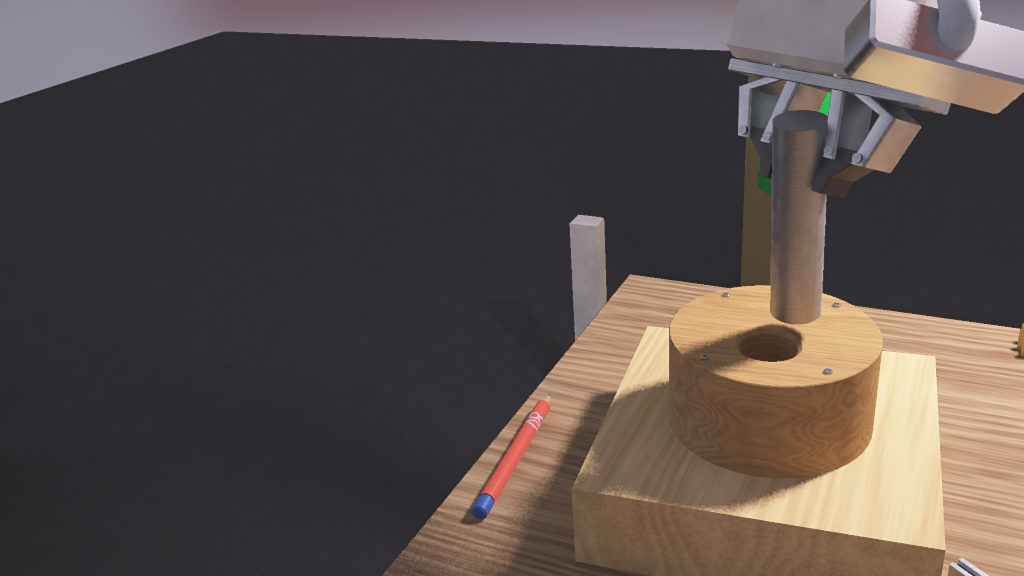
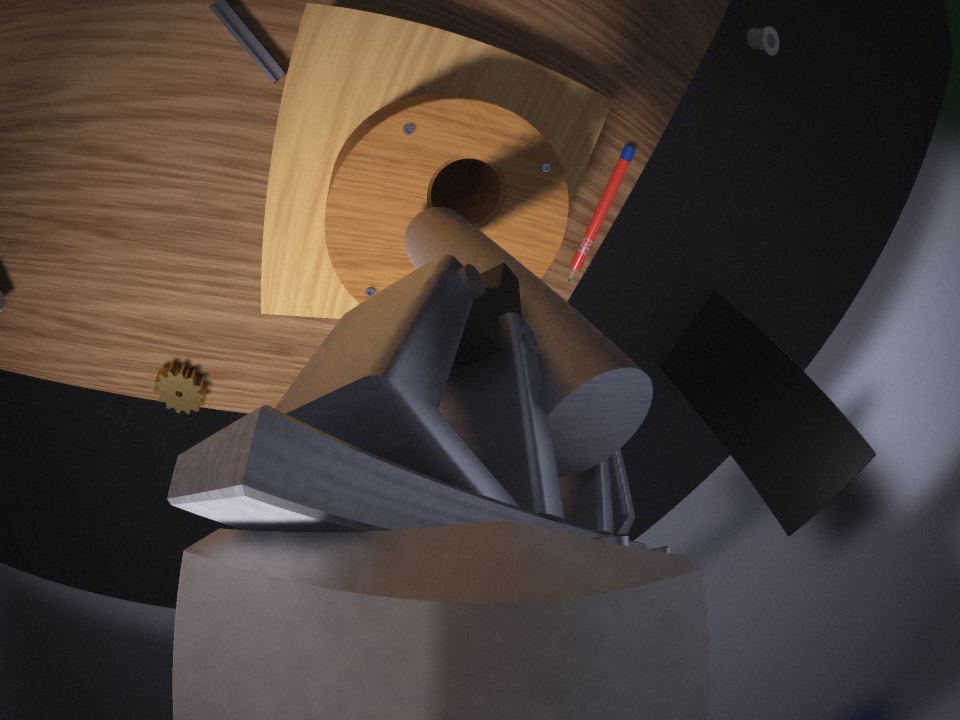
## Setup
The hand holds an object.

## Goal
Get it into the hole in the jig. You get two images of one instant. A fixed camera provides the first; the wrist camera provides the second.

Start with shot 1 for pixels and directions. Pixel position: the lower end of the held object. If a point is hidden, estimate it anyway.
(795, 310)
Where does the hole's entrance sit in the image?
(768, 344)
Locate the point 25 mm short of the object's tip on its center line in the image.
(796, 268)
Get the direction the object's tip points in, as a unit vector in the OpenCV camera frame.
[0.12, 0.85, 0.51]
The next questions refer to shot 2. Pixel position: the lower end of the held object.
(436, 238)
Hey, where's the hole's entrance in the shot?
(467, 194)
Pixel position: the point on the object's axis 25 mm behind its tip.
(455, 260)
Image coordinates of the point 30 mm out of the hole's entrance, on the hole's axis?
(492, 218)
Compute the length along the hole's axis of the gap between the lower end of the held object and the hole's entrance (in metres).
0.012
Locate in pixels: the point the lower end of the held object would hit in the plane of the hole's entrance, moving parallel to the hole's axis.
(430, 227)
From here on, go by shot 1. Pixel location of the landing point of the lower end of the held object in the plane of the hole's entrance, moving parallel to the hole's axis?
(794, 330)
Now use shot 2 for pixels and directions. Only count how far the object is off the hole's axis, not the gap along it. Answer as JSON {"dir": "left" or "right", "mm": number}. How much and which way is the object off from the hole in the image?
{"dir": "left", "mm": 16}
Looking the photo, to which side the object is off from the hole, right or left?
Left
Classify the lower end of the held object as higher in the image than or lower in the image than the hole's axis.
Lower
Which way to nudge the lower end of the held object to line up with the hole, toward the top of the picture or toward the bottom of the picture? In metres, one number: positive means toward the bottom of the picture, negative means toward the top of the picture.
-0.013
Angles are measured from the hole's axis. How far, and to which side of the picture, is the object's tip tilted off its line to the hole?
3.1° to the left
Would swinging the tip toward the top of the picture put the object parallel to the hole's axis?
Yes
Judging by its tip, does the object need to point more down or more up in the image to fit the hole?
up
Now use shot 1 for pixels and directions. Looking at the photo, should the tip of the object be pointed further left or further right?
It should be pointed further left.
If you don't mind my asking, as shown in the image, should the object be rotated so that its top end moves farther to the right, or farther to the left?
Its top end should move 1.8° farther to the right.
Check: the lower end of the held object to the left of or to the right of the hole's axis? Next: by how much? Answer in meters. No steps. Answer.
0.012 m right
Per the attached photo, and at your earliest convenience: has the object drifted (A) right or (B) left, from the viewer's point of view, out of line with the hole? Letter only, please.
A
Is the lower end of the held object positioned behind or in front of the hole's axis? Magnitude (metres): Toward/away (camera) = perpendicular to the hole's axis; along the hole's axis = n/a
0.016 m behind
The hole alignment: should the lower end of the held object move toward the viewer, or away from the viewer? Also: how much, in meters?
0.016 m toward
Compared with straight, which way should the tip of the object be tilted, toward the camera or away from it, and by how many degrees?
Toward the camera, 5.6°
